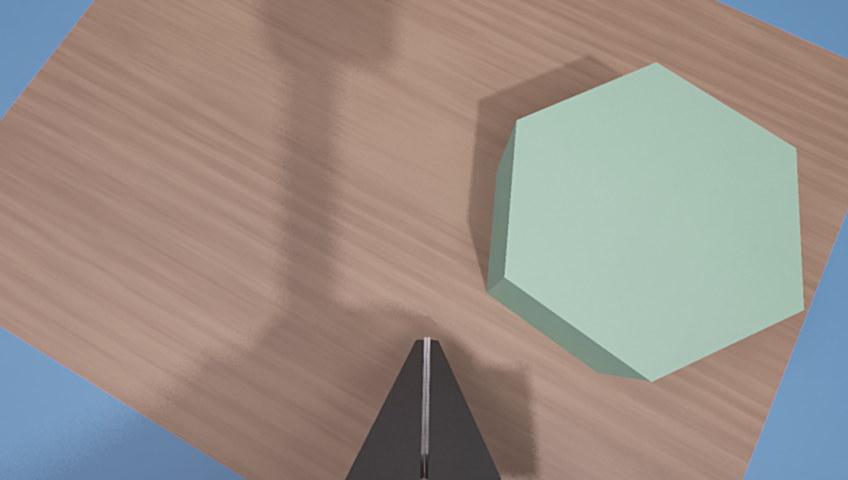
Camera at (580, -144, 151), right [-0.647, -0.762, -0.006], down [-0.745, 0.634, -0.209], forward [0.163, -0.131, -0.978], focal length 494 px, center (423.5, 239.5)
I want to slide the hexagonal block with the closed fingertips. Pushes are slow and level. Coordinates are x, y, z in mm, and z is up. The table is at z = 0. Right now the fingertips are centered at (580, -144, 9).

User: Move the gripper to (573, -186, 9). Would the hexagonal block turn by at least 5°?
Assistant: No
